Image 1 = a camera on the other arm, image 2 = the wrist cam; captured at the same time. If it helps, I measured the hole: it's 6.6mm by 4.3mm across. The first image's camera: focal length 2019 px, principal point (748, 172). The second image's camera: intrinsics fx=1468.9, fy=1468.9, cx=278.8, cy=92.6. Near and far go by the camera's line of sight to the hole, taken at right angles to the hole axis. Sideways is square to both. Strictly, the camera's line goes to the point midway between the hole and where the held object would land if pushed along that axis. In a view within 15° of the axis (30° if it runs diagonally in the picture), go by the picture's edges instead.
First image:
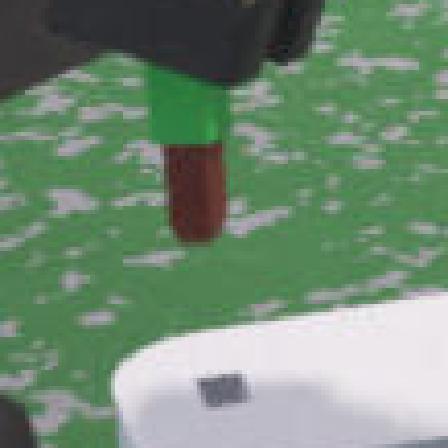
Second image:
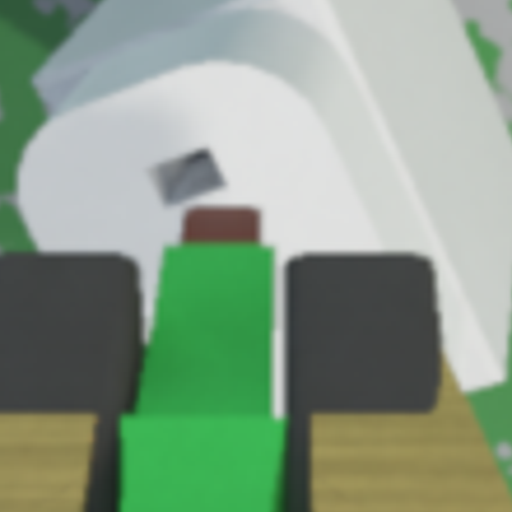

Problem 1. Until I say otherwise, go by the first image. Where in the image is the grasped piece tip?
(200, 240)

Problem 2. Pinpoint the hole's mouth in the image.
(224, 389)

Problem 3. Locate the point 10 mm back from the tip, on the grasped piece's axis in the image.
(193, 137)

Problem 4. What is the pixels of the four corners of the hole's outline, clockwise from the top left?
(195, 379), (240, 371), (253, 400), (206, 408)

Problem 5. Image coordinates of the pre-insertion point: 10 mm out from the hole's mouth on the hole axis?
(215, 293)

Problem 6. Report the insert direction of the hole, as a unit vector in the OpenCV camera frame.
[-0.01, 0.94, 0.35]

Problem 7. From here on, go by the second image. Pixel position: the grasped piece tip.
(224, 219)

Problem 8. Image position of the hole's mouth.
(186, 177)

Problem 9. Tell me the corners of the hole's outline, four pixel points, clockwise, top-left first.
(144, 168), (208, 145), (229, 186), (165, 208)

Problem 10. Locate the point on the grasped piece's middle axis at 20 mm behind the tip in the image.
(214, 347)

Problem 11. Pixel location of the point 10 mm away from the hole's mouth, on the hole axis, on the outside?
(156, 230)

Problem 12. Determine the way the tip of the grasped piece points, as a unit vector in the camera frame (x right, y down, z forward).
[0.00, -0.35, 0.94]

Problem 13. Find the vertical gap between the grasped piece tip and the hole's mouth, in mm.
12.5

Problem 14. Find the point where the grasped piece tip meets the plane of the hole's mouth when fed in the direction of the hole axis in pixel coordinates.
(257, 153)

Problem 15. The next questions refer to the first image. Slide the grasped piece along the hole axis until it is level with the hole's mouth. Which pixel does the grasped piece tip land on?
(211, 359)

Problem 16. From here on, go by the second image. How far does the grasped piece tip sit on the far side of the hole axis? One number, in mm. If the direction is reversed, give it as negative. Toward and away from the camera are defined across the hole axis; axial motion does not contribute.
-5.5

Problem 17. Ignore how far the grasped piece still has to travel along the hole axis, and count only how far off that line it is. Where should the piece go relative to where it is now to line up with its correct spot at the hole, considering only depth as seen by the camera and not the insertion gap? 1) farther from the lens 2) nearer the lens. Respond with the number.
1

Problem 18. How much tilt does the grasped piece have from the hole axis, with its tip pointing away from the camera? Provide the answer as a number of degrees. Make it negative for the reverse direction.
7

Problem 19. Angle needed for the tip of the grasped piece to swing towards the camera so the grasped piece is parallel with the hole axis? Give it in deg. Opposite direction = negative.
7

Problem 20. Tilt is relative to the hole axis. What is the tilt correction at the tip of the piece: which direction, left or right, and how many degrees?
Right, 9°

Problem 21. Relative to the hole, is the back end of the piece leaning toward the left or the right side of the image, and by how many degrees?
Toward the right side, 9 degrees

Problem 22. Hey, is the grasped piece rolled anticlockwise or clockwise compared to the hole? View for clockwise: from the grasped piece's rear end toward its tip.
clockwise
